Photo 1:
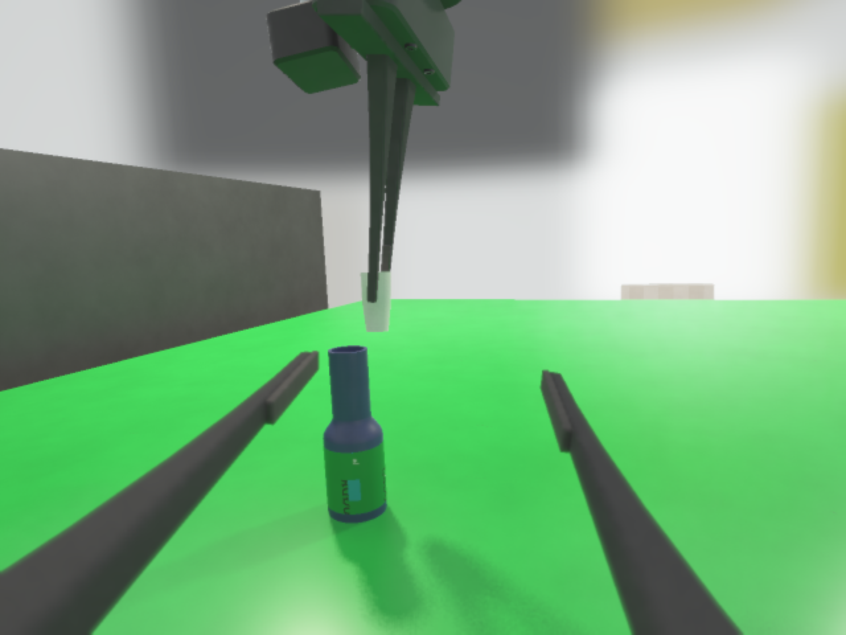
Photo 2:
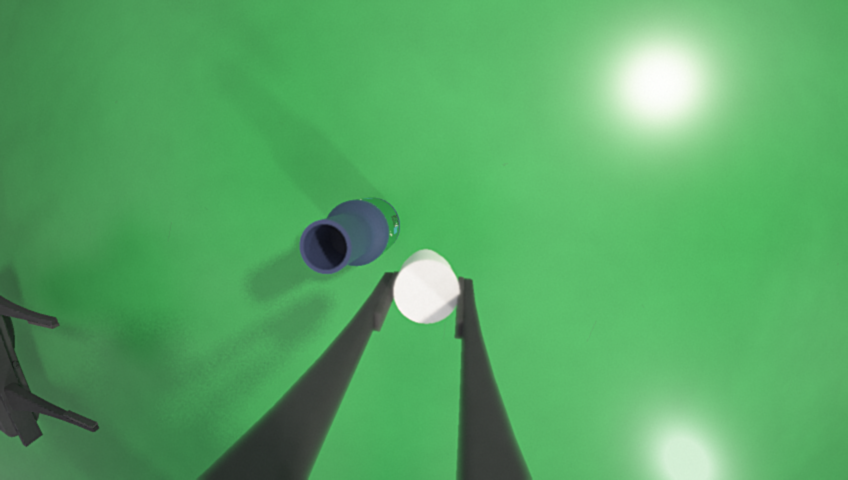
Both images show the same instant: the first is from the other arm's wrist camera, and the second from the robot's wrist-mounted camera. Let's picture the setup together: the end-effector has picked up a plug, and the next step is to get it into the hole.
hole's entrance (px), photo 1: (347, 349)
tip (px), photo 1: (377, 331)
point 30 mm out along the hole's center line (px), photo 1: (343, 278)
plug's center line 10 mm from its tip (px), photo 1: (376, 310)
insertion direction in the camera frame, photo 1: [0.04, 0.99, 0.14]
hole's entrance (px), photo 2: (324, 247)
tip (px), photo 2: (425, 267)
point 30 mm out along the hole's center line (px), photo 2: (285, 265)
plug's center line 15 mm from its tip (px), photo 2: (426, 279)
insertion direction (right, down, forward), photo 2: [0.08, -0.12, 0.99]
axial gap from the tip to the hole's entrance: 2.4 mm
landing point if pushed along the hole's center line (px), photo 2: (426, 266)
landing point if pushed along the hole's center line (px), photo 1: (377, 336)
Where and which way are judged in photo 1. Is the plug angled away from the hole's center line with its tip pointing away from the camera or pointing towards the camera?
towards
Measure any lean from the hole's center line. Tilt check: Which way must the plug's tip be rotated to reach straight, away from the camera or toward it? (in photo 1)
The tip must be rotated 5° away from the camera.
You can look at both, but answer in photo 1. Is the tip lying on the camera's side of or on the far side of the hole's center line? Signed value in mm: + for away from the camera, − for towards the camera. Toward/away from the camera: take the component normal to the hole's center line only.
+27.8
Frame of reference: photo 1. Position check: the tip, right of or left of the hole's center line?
right
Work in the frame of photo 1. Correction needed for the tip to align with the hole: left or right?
left
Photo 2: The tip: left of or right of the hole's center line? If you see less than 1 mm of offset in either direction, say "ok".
right
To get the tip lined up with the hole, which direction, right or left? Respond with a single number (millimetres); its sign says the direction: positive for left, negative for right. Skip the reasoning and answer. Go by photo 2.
+30.6
